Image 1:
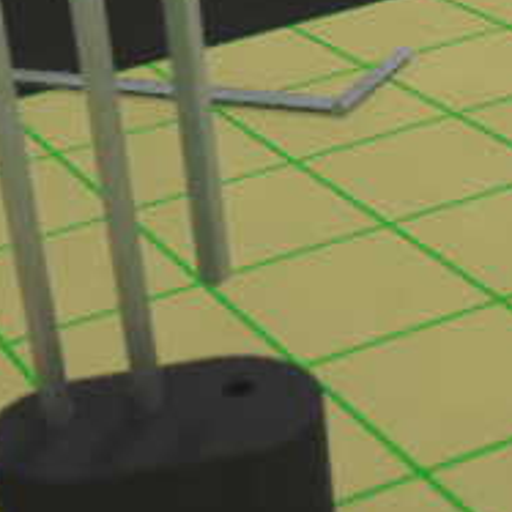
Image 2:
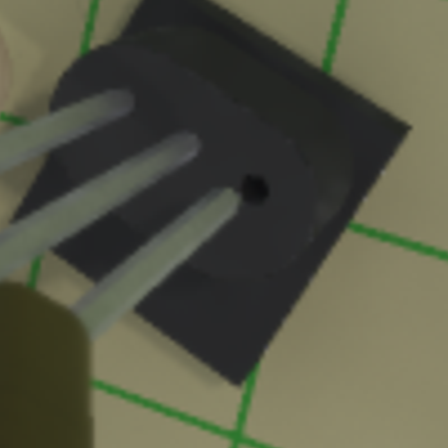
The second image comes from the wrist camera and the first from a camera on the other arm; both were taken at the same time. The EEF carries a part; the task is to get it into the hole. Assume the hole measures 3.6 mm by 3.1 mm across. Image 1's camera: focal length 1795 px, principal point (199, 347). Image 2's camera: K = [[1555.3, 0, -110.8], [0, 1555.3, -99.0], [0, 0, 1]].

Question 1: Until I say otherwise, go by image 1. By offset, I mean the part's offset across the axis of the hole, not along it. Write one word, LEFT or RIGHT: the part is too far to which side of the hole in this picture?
LEFT
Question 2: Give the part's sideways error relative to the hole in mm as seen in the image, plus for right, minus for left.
-0.9 mm
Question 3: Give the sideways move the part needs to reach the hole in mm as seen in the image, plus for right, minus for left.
+0.9 mm
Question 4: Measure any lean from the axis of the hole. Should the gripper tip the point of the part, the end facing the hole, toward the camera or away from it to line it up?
Toward the camera
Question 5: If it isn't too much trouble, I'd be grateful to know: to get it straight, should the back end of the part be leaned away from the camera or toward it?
Away
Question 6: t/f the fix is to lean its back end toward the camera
false
